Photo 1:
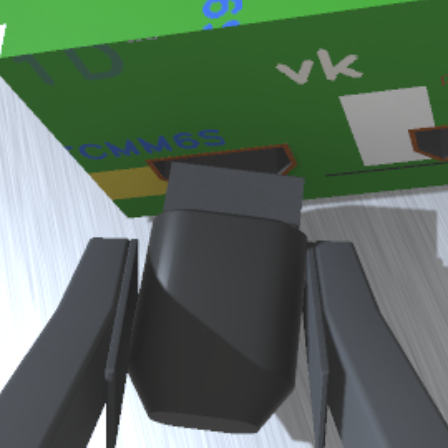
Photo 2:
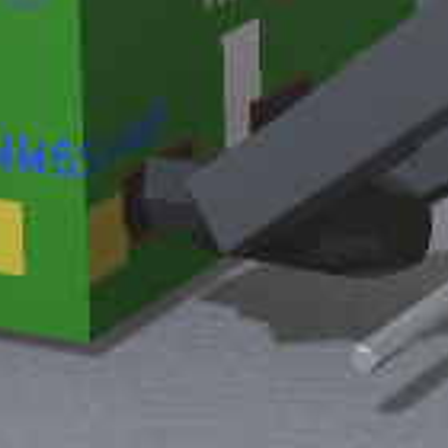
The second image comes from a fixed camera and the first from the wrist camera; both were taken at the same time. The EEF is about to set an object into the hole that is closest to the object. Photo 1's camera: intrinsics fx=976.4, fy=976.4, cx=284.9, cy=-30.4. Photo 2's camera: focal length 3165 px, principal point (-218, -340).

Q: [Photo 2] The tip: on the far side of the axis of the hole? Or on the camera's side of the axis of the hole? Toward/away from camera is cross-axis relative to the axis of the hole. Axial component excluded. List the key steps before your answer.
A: Photo 2: tip at (181, 192), hole at (159, 194)
Photo 1: tip at (237, 181), hole at (225, 168)
Let g be the gap along the axis, d the offset away from photo 2's camera, and s the offset downward in photo 2
s ≈ -0.6 mm
In photo 2 it looks 3.1 mm out along the axis: 0.9 g + 0.44 d = 3.1
In photo 1 it looks 2.1 mm across the axis (right is positive): 1.0 d - 0.03 s = 2.1
Solving: g = 2.4 mm, d = 2.1 mm
Final answer: far side
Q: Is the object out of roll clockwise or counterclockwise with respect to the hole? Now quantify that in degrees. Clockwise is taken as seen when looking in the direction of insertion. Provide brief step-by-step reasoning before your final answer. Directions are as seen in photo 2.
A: Across its tip, its midline runs from (177, 226) to (185, 159)
Matched to the hole, that would run from (182, 224) to (180, 160)
So it's rolled about 17° clockwise
Final answer: clockwise, 17°
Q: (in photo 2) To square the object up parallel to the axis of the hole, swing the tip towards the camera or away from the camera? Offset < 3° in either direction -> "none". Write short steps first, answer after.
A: Tip at (181, 192)
30 mm back along its center line: (364, 223)
If it were straight, that would be at (375, 218)
The difference has a component of 9.2 px towards the camera
At about 2.78 px/mm, that's 9.2 / 2.78 = 3.3 mm
Its rear end leans asin(3.3 / 30) = 6° that way, so its tip points away from the camera
Final answer: towards
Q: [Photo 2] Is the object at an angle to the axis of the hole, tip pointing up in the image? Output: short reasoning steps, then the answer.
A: Tip at (181, 192)
30 mm back along its center line: (364, 223)
If it were straight, that would be at (375, 218)
The difference has a component of 6.5 px down in the image
At about 7.25 px/mm, that's 6.5 / 7.25 = 0.9 mm
Its rear end leans asin(0.9 / 30) = 2° that way, so its tip points up in the image
Final answer: yes
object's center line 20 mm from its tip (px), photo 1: (220, 305)
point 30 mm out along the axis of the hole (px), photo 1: (219, 358)
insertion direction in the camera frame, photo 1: [-0.01, -0.80, 0.60]
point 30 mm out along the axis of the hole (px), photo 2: (352, 220)
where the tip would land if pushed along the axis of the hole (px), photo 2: (166, 190)
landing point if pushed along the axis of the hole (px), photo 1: (238, 166)
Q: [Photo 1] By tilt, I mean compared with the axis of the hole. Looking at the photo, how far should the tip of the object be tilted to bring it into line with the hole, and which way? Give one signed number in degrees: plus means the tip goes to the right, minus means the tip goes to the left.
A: -6°
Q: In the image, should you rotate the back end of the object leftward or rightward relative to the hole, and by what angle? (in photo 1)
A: Rightward, 6°
